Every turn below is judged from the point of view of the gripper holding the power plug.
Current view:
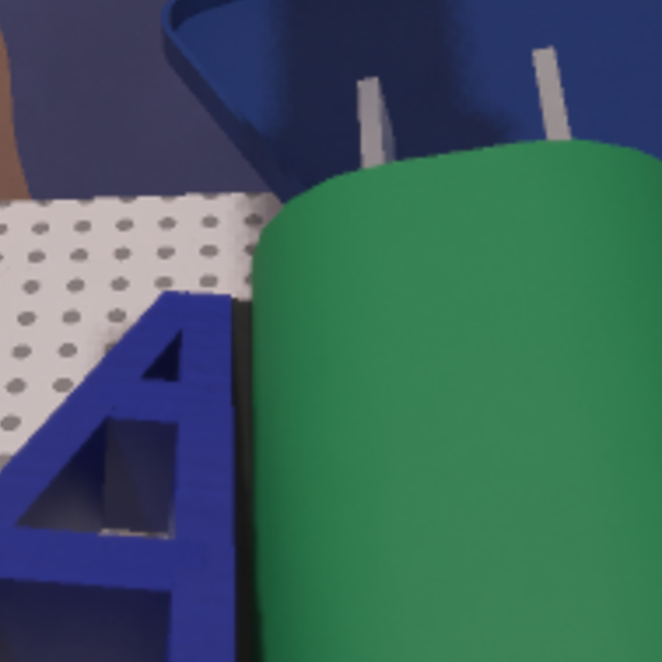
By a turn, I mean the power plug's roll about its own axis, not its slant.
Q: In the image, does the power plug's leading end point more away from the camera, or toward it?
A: away

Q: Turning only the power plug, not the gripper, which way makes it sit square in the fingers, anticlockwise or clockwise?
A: clockwise

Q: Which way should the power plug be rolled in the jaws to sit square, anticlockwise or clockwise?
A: clockwise
